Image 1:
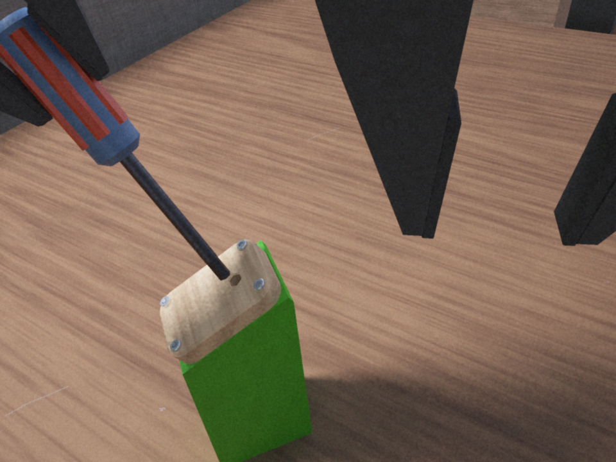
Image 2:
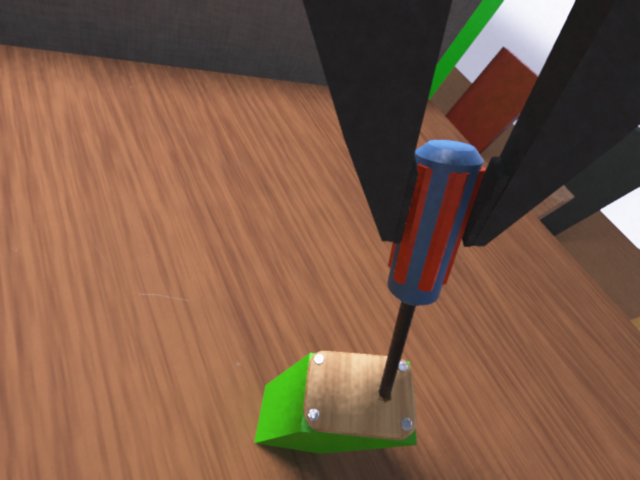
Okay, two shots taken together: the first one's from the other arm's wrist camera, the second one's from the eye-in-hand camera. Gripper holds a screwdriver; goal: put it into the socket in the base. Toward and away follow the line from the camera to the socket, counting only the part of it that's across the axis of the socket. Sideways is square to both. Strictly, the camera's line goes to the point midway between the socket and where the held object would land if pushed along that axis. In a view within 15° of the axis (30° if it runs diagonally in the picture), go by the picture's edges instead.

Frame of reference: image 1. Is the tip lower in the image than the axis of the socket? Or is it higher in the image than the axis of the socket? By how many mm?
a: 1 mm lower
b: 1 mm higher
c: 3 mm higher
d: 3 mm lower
a
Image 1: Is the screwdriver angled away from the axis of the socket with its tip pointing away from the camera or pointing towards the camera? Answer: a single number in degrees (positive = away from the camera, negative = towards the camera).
-18
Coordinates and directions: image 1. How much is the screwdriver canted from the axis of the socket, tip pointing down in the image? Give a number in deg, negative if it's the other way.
10
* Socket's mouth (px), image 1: (234, 279)
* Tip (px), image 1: (225, 276)
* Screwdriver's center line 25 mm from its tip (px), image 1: (188, 232)
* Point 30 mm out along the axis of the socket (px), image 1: (189, 242)
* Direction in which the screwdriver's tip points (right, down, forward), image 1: [0.53, 0.74, 0.42]
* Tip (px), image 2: (384, 394)
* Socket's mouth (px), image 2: (384, 395)
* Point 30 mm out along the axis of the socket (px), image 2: (394, 377)
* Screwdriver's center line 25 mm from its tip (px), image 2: (393, 360)
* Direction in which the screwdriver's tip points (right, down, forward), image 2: [-0.05, 0.86, 0.51]
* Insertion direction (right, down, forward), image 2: [0.04, 0.64, 0.77]
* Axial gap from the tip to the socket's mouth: 5 mm
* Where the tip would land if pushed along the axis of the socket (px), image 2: (382, 396)
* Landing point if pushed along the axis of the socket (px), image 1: (233, 282)
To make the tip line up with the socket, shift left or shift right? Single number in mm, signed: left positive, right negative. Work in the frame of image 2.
-1
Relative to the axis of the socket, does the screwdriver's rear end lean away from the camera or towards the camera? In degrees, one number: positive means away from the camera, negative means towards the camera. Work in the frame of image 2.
19
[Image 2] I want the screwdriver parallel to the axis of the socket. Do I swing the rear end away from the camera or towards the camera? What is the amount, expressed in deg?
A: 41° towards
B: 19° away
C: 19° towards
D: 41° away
C
